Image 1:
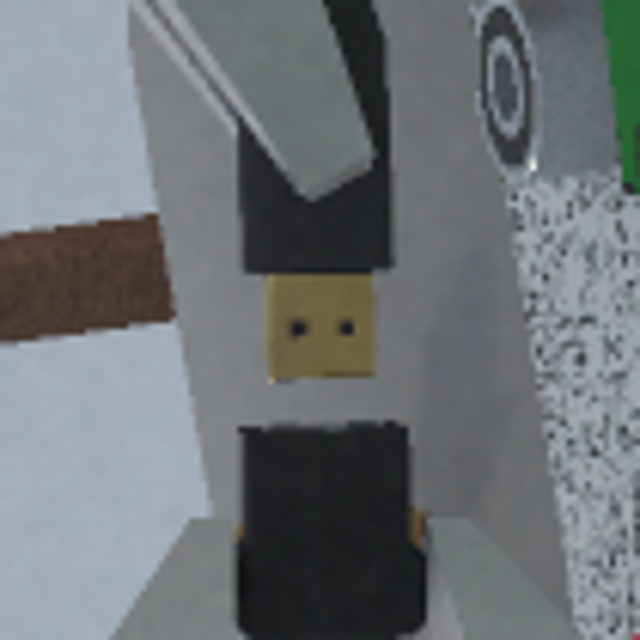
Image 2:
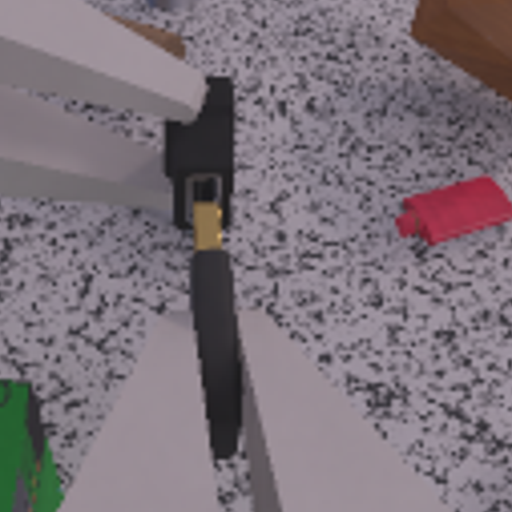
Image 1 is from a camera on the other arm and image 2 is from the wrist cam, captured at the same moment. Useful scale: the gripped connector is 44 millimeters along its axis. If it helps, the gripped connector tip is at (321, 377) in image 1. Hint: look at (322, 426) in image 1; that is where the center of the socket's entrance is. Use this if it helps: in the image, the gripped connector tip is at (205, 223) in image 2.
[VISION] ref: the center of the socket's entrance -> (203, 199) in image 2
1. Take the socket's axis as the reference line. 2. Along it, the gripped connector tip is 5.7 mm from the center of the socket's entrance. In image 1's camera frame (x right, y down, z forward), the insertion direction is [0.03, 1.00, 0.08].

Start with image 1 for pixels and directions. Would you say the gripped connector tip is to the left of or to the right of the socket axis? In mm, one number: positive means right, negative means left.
0
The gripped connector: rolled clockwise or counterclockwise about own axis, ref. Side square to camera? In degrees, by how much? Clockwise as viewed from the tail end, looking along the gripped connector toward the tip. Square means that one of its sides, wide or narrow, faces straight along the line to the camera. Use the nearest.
8° counterclockwise
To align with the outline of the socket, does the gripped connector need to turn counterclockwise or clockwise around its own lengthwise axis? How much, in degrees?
0°
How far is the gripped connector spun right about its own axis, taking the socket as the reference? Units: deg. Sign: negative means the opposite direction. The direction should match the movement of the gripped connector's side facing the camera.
0
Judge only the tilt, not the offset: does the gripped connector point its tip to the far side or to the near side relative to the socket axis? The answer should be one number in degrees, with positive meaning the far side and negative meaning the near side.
0
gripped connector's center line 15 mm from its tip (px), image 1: (317, 246)
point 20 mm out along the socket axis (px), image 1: (317, 252)
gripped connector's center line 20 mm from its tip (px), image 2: (212, 314)
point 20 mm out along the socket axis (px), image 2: (210, 287)
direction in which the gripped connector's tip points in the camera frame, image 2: [-0.01, -0.77, 0.64]
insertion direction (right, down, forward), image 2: [-0.01, -0.77, 0.64]
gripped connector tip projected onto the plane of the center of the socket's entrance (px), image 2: (203, 199)
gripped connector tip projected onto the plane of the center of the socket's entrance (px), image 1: (322, 426)
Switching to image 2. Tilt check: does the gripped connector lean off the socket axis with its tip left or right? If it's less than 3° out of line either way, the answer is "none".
none
